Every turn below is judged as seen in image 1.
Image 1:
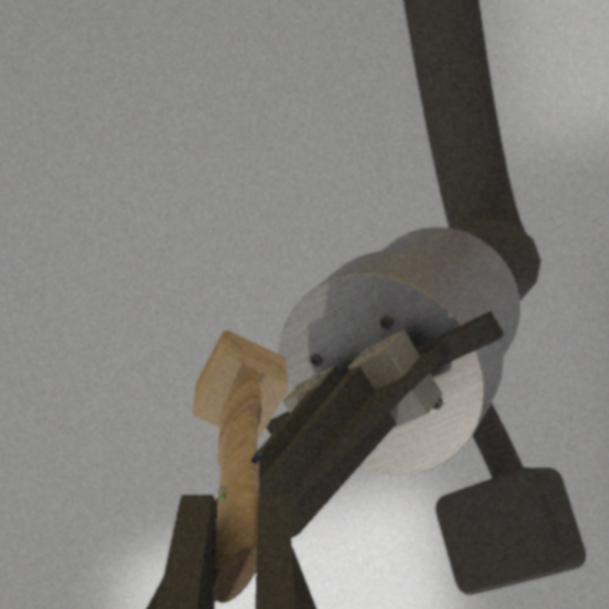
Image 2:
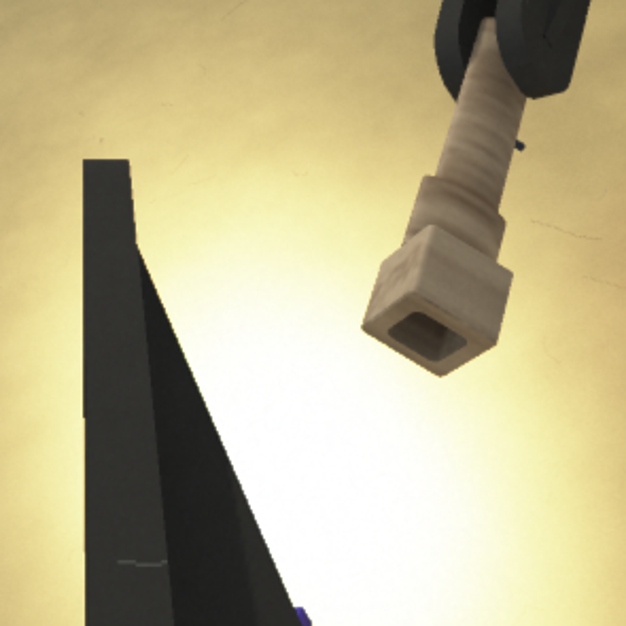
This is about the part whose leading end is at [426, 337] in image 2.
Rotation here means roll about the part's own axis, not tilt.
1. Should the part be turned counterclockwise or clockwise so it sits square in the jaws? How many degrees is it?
Counterclockwise, 28°

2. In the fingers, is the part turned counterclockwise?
No
